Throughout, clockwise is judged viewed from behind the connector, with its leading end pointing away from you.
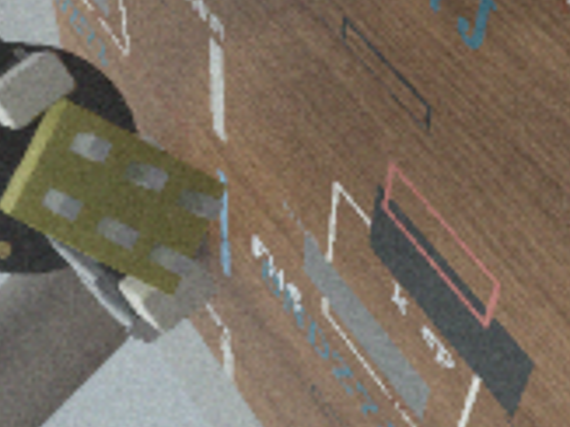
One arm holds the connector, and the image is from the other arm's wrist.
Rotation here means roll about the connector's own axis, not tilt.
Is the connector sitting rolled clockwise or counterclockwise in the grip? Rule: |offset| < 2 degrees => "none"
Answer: Clockwise

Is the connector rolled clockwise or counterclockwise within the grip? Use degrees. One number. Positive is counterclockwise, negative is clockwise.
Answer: -27
